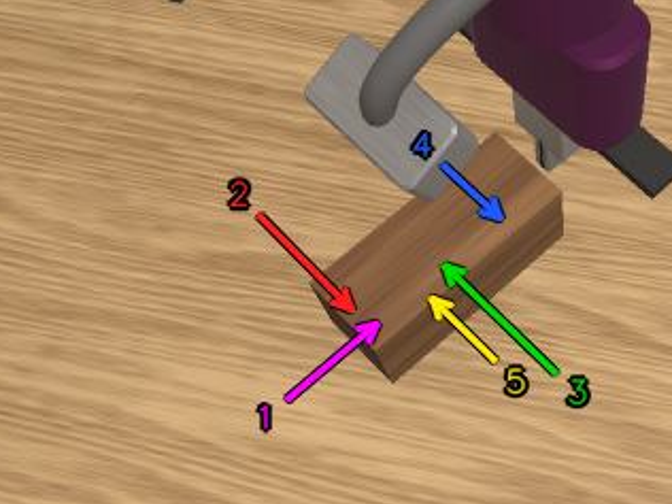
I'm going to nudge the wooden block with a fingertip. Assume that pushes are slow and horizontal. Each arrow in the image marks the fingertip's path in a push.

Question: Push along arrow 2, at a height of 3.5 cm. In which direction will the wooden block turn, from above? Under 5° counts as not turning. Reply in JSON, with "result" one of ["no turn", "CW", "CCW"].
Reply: {"result": "CCW"}
